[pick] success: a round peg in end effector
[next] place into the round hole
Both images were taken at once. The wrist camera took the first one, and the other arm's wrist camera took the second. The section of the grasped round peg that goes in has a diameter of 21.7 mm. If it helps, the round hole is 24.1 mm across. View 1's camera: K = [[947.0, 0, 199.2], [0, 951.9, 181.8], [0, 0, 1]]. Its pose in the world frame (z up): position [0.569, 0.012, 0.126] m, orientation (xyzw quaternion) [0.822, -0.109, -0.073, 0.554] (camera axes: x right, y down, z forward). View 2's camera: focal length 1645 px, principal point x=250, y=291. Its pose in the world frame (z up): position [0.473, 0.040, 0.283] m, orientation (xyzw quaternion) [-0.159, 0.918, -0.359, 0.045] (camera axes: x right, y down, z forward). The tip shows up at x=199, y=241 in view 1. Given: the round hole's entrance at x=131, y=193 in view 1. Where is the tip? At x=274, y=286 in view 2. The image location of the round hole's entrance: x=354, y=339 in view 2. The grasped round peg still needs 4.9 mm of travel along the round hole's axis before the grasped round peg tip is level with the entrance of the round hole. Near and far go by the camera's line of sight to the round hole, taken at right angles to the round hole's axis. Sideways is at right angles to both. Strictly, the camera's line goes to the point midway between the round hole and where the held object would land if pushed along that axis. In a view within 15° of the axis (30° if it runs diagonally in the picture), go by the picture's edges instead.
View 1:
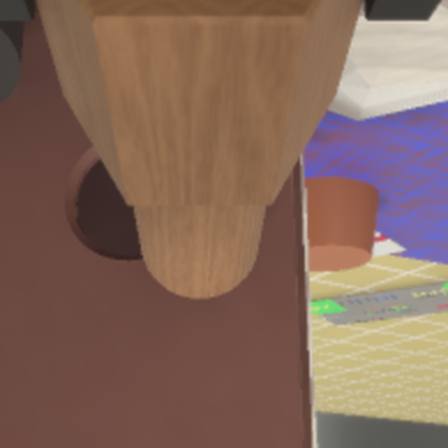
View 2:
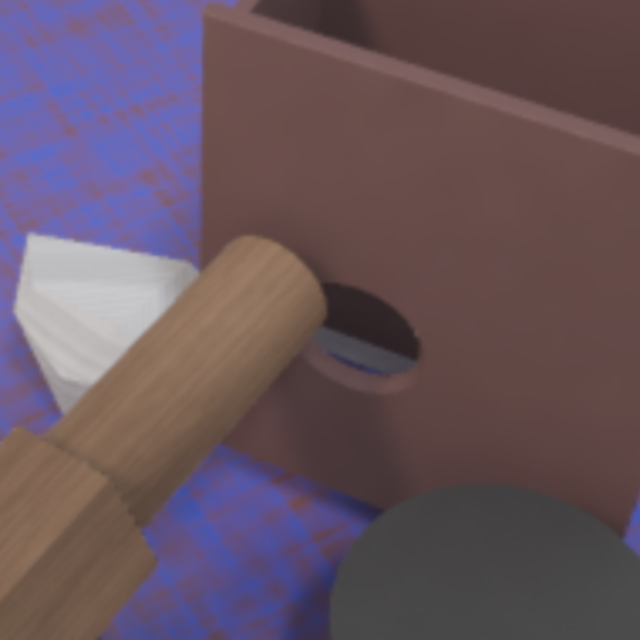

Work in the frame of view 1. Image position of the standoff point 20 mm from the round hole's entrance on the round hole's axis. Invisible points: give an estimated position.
x=106, y=152
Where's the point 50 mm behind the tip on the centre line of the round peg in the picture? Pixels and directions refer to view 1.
x=199, y=121
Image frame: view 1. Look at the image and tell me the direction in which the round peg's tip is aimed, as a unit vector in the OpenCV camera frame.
[0.00, 0.38, 0.93]
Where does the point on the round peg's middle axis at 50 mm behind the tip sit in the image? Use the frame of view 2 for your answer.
x=99, y=476
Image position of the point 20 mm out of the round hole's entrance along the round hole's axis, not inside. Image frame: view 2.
x=309, y=417
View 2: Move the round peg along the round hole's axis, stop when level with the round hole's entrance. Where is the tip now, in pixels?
x=285, y=267
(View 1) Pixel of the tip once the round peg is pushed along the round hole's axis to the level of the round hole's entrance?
x=203, y=249
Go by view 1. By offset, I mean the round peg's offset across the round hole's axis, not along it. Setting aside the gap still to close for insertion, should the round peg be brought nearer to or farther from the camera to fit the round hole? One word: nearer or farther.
farther
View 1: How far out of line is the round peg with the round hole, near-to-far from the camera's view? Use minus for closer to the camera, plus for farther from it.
-17.3 mm
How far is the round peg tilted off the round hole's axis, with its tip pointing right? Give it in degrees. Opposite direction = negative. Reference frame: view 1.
-8
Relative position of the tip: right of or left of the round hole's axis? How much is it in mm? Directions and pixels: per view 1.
right, 6.9 mm
